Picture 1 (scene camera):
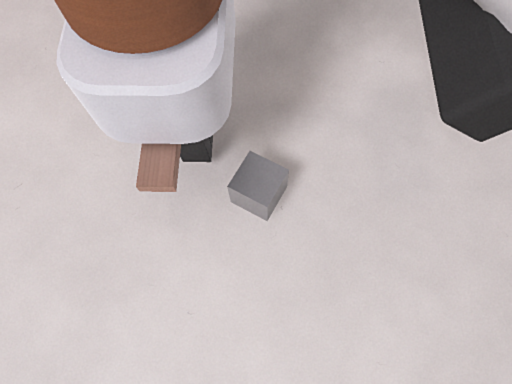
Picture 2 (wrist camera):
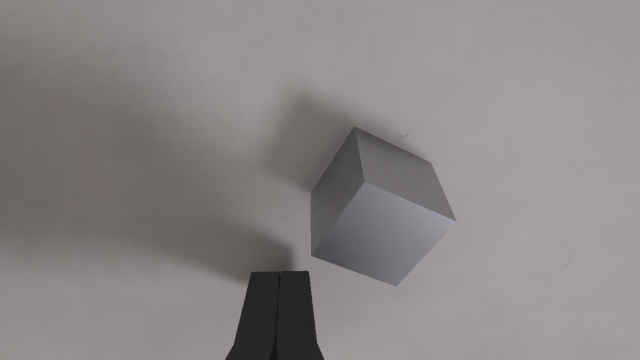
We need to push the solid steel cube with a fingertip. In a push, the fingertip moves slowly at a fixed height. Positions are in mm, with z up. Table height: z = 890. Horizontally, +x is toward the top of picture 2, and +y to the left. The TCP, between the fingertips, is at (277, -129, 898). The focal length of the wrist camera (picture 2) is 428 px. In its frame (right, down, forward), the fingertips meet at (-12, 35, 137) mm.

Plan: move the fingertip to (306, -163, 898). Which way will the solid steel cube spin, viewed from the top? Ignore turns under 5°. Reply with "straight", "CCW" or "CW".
CCW
